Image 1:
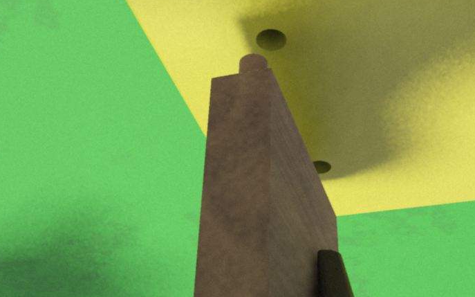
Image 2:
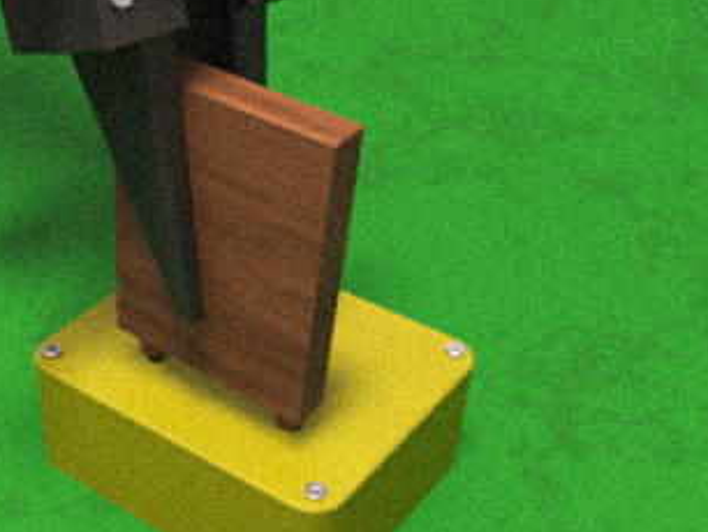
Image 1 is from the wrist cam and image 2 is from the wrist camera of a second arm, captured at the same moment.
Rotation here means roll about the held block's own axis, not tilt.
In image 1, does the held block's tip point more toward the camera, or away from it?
away
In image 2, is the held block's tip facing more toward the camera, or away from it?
away
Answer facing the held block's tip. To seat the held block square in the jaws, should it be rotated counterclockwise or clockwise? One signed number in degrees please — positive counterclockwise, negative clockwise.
15
